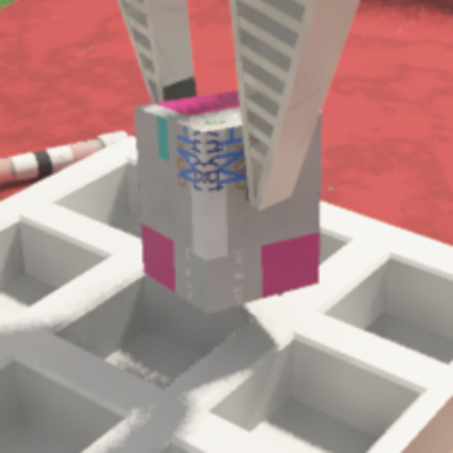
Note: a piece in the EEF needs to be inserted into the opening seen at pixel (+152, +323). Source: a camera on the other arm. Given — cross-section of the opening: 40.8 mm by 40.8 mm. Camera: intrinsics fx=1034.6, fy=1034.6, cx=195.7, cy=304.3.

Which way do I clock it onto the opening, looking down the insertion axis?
Counterclockwise
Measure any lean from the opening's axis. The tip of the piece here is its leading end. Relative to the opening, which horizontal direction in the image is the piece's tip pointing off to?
Right
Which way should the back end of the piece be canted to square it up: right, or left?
It should be canted right.
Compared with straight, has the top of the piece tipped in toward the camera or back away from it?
It has tipped 11 degrees back away from the camera.
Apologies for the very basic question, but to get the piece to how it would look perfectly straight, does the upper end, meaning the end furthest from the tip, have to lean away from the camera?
No
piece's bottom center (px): [229, 278]
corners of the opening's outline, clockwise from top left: [52, 330], [144, 270], [250, 316], [162, 385]
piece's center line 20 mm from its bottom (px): [227, 210]
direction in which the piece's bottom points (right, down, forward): [0.03, 0.92, 0.39]
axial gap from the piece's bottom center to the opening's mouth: 15.6 mm
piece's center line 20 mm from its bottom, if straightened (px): [230, 216]
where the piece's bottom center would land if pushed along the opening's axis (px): [228, 323]
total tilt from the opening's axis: 11°
